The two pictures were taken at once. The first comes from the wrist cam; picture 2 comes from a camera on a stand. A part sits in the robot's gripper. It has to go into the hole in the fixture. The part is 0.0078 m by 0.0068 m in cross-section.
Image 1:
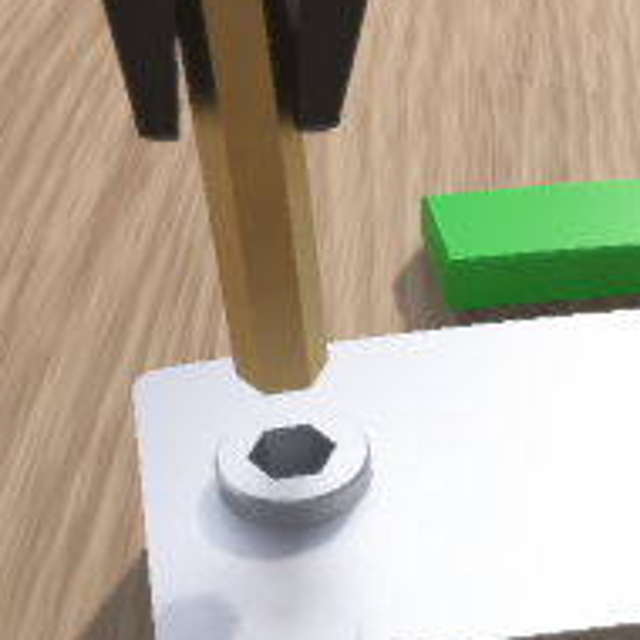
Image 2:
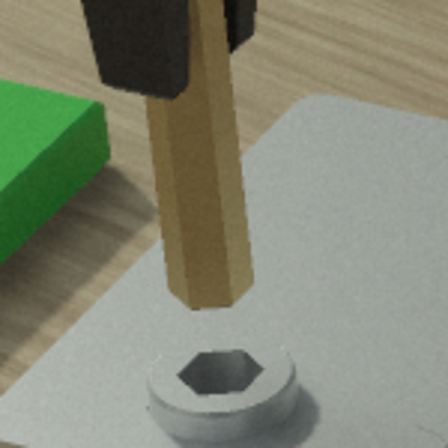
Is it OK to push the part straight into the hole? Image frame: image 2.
Yes. It's lined up and straight, so slide it straight in.
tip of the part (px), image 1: x=282, y=371
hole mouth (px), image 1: x=291, y=451
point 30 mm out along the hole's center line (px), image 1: x=253, y=152
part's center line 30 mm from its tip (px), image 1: x=236, y=48
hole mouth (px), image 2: x=220, y=372
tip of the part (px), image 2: x=211, y=290
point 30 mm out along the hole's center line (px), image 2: x=189, y=90
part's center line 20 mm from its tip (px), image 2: x=189, y=102
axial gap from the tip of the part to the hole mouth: 0.88 cm
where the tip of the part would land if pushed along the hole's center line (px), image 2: x=221, y=372
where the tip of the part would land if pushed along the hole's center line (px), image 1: x=292, y=451
